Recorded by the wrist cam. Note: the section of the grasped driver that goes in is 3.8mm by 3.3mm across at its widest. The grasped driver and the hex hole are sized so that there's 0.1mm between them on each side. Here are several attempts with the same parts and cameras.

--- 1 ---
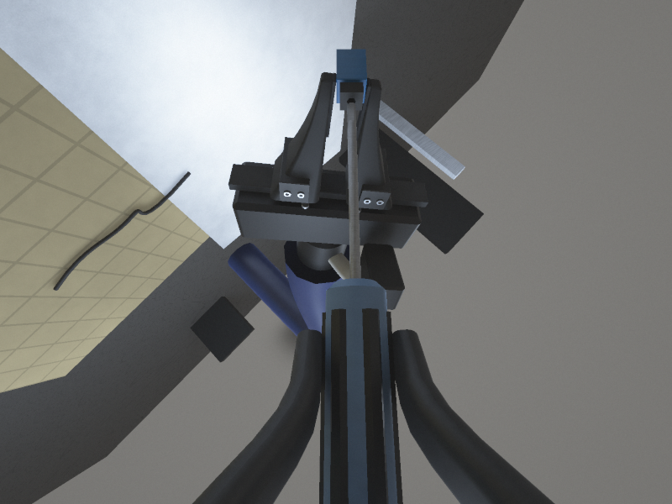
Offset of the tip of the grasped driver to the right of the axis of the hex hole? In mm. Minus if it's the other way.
0
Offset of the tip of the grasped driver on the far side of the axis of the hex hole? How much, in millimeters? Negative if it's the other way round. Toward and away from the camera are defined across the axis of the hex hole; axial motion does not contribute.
0
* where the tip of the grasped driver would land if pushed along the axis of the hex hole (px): (351, 101)

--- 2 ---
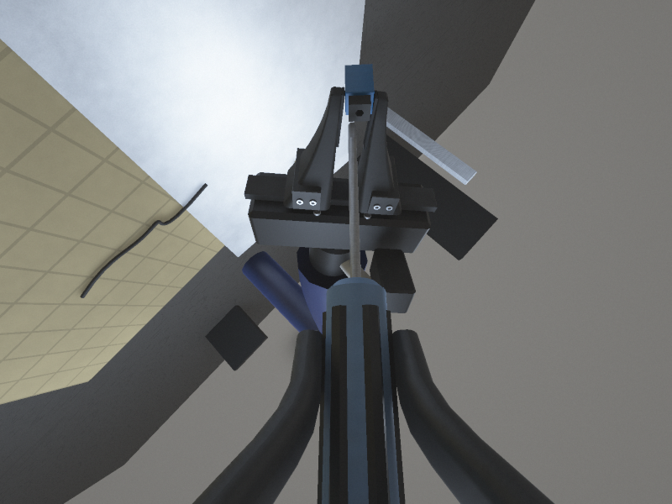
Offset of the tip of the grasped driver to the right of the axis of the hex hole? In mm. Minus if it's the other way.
-4
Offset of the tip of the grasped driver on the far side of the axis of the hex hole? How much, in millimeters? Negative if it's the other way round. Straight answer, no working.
4
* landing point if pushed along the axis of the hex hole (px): (351, 120)

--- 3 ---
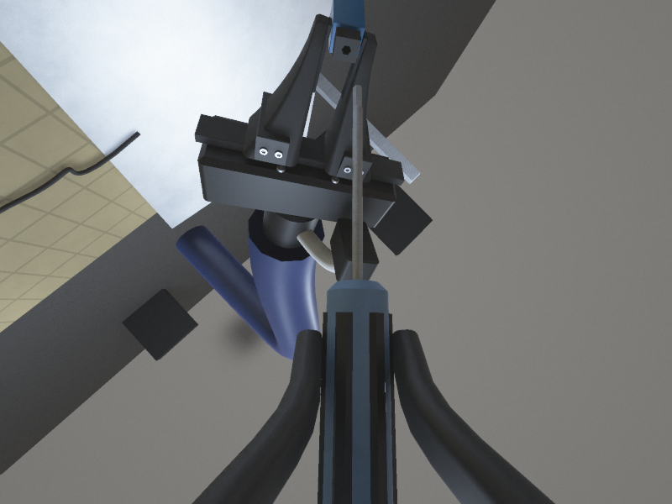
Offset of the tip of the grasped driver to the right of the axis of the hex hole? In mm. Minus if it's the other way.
4
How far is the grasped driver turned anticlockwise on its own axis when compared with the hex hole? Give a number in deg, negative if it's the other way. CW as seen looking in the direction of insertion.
0
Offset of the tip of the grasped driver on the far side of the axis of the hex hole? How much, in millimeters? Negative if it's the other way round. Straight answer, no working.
3
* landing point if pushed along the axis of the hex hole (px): (356, 57)

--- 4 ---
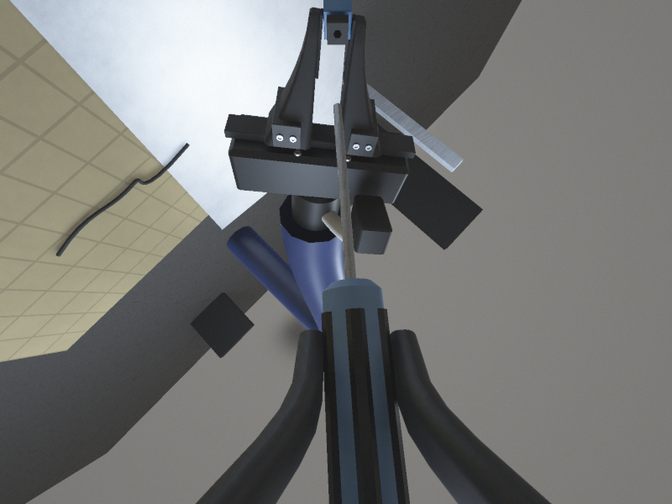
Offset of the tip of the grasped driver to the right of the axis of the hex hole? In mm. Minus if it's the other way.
0
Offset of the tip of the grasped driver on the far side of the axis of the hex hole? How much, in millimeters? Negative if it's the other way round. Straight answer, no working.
4
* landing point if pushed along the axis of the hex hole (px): (337, 43)

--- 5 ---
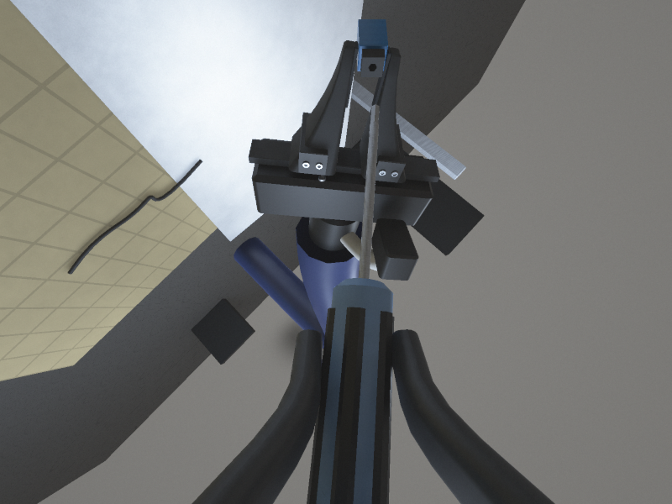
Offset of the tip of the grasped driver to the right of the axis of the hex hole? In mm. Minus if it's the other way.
0
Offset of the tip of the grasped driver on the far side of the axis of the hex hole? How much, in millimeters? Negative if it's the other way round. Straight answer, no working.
1
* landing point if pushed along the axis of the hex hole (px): (373, 69)

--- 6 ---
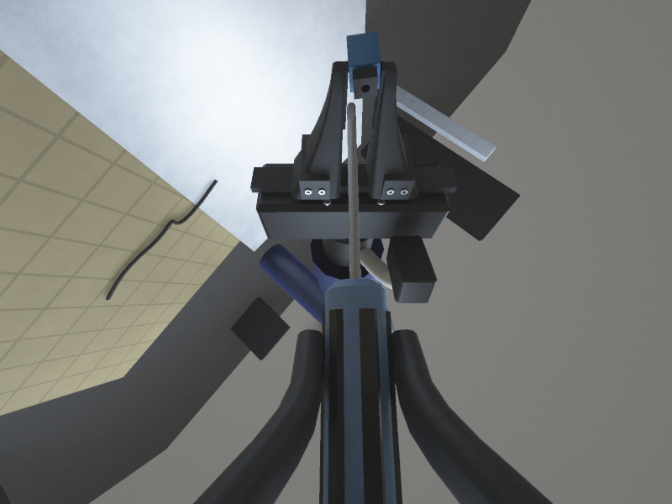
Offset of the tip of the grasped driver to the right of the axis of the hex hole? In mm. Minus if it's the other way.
-7
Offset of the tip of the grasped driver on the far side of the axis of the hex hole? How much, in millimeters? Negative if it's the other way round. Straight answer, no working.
5
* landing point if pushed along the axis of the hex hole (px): (350, 100)
